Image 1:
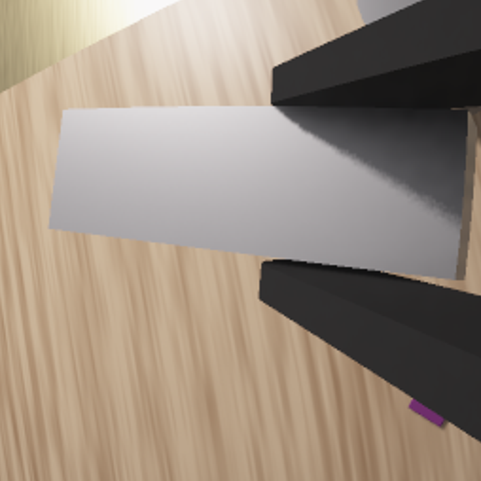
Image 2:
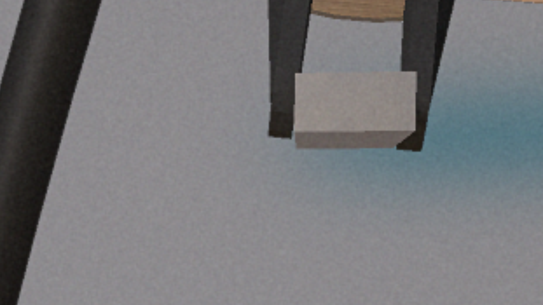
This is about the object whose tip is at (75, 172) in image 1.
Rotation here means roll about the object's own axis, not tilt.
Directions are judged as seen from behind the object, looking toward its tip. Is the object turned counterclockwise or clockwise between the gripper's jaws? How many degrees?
clockwise, 6 deg
